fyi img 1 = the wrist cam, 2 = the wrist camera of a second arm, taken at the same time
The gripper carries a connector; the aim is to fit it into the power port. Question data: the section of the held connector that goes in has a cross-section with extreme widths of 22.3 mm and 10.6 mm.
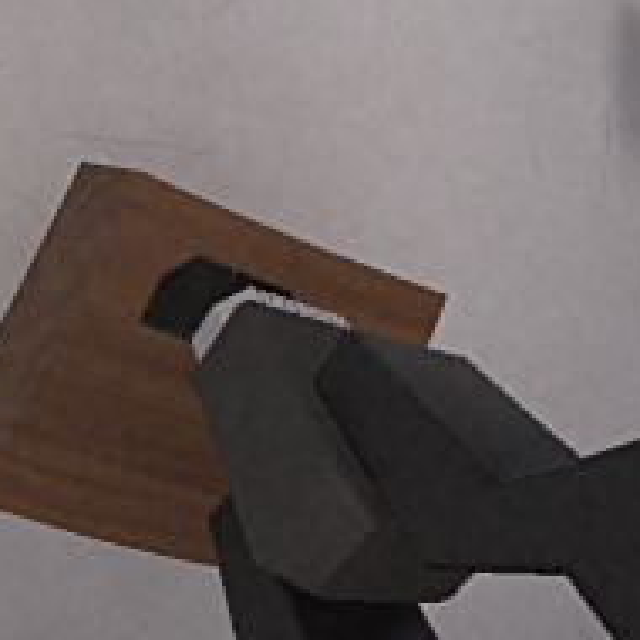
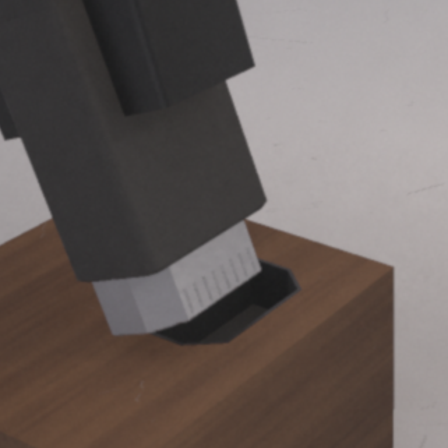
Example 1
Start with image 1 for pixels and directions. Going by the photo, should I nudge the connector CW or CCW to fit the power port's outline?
Nudge it 3° CW.

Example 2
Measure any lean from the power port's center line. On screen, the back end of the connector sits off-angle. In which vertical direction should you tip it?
Up

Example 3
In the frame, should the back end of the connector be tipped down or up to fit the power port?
up

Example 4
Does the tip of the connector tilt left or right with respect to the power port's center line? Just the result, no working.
Right

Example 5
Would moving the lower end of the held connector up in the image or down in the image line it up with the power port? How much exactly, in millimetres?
3.0 mm up

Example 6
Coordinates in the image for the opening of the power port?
(229, 311)

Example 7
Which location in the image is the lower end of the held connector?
(277, 331)

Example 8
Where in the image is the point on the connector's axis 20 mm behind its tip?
(323, 412)

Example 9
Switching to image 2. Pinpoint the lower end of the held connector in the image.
(197, 297)

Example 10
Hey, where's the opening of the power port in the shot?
(230, 302)

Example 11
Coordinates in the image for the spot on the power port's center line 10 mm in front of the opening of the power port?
(226, 240)

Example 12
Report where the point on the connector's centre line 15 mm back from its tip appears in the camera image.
(159, 194)

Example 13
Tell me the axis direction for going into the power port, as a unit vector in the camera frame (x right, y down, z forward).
[-0.02, 0.88, 0.48]

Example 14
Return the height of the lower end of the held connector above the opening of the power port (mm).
4.0

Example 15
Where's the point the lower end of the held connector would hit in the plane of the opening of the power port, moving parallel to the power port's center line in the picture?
(199, 323)

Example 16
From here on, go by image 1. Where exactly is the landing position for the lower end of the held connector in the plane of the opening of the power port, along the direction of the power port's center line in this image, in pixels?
(264, 325)

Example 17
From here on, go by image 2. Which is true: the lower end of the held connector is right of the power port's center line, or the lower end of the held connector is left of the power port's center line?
Left

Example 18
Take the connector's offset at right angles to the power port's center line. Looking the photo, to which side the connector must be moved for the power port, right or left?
Right

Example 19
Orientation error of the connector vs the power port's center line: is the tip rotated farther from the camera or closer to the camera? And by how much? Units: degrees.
15° closer
